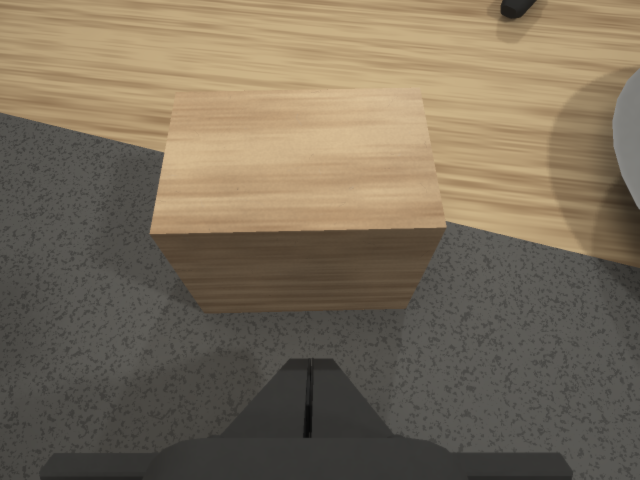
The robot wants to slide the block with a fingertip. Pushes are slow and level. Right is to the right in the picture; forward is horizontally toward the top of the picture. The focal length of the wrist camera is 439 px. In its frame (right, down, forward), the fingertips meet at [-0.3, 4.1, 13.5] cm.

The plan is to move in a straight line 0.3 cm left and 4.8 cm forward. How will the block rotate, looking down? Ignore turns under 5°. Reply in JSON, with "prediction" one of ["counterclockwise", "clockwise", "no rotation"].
{"prediction": "no rotation"}

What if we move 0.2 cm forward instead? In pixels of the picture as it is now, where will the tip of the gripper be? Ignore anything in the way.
[311, 369]

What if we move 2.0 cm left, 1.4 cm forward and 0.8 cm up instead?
[245, 320]

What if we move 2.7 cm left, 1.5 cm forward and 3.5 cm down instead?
[243, 353]

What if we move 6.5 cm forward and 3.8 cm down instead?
[314, 246]

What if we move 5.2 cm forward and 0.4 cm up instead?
[312, 221]
